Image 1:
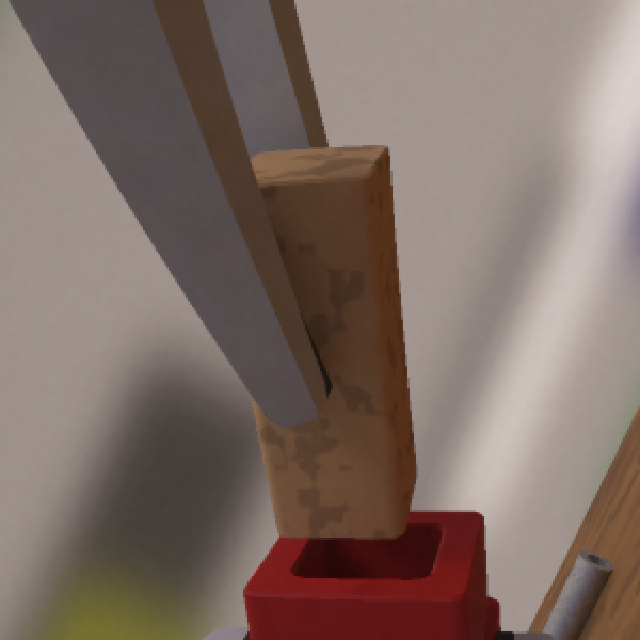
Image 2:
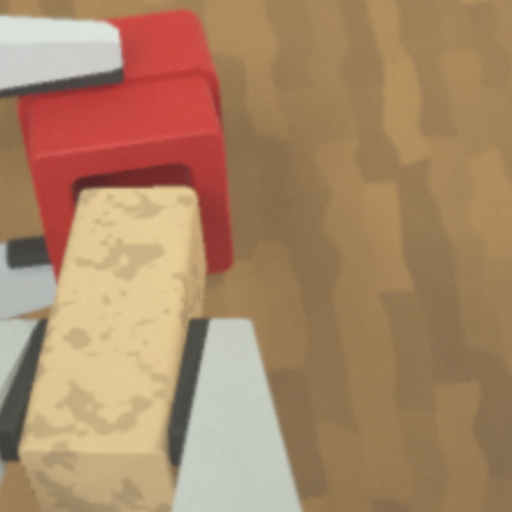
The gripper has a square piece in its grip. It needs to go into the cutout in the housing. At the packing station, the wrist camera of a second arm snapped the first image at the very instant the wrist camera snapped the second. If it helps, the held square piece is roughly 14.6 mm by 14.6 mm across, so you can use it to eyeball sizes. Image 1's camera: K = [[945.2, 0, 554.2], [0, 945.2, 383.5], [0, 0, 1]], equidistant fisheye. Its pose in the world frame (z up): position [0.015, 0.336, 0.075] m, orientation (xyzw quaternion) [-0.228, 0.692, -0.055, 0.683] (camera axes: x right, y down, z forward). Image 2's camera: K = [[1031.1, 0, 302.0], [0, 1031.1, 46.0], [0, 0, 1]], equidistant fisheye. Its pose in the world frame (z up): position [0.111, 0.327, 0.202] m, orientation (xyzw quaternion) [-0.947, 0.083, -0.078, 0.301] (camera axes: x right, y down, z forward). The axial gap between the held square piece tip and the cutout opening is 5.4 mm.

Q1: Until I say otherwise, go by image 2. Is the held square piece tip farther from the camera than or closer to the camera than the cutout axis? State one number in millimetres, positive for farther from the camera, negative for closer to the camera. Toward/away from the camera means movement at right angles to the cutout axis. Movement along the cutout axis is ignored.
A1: -2.2
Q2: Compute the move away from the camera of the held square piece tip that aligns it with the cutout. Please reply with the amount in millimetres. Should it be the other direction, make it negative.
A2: 2.2
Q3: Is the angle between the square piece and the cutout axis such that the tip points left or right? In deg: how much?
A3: 12.6 degrees right
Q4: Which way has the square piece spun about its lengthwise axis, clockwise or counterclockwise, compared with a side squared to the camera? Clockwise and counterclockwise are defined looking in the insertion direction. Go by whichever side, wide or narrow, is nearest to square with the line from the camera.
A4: counterclockwise
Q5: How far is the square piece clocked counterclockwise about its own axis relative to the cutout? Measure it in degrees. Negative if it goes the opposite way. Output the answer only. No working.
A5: 0.9
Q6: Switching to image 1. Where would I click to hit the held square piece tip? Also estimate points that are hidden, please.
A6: (350, 503)
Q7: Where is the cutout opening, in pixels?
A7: (371, 548)
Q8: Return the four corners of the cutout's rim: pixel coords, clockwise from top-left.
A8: (322, 522), (444, 523), (428, 578), (290, 575)
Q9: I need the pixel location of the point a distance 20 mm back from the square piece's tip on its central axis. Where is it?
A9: (327, 344)
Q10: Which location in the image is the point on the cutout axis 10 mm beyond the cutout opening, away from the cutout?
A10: (364, 467)
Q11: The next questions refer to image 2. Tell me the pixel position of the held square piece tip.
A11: (144, 231)
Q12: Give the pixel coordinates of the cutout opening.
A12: (136, 218)
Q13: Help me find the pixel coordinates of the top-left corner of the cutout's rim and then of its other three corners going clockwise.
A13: (69, 181), (189, 163), (199, 253), (87, 270)
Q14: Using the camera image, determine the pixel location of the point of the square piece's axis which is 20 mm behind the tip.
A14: (124, 349)
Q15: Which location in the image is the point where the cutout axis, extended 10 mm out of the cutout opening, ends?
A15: (144, 270)
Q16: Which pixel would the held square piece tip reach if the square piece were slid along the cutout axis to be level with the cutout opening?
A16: (139, 205)
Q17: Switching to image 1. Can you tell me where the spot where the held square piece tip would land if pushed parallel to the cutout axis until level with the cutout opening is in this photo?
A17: (353, 546)
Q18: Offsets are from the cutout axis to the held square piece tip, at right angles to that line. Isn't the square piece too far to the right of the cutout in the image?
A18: No
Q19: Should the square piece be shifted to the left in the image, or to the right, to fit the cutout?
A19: It should be shifted to the right.
